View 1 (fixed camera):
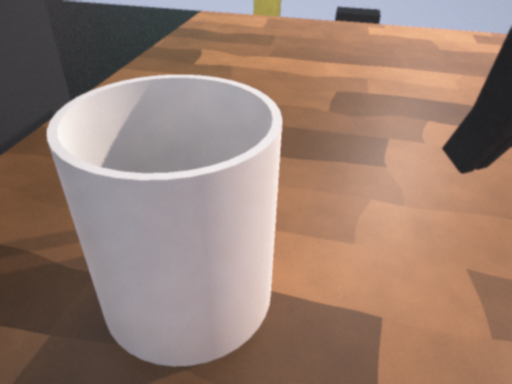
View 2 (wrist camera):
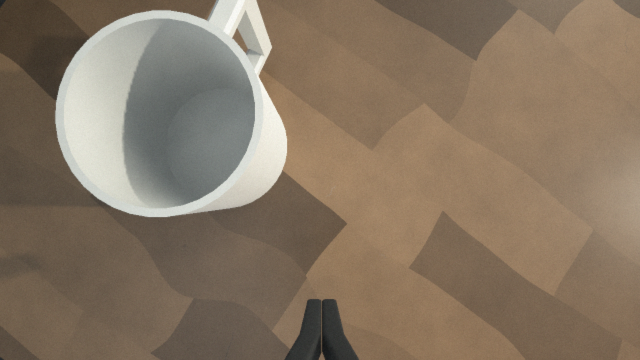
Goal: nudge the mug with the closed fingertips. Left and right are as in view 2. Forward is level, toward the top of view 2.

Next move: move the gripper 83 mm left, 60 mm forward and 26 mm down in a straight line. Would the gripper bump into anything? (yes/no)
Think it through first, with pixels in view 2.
Path of the gripper's tip: (321, 310) to (140, 158)
Height above the table: 113 mm to 86 mm
After 60 mm, a finger hits the mug at (198, 207).
Answer: yes
